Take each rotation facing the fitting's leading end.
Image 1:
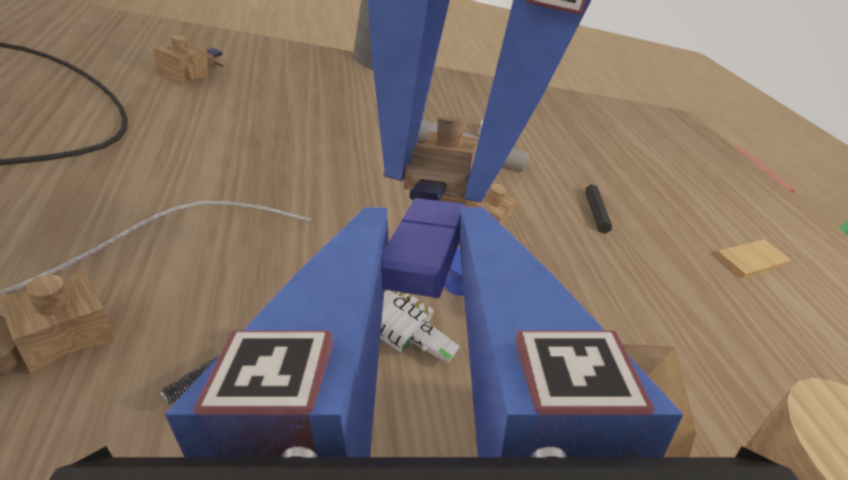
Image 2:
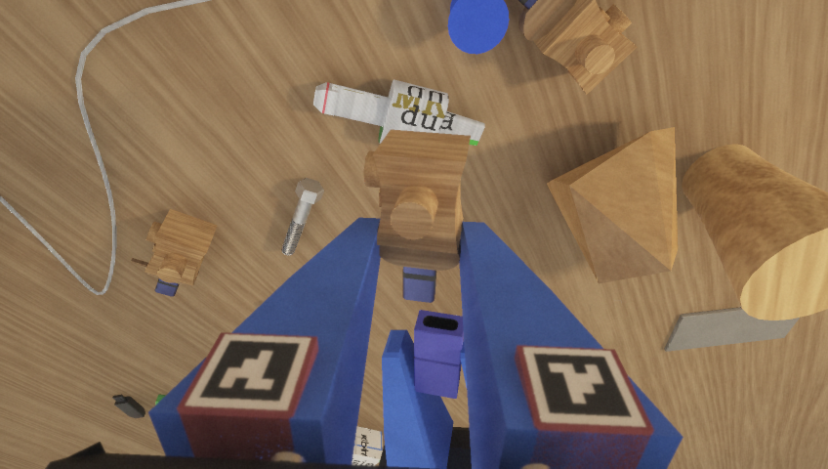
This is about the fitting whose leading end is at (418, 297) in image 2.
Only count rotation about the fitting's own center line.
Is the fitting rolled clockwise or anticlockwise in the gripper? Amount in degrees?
Anticlockwise, 8°
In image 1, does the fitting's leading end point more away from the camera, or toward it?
Toward
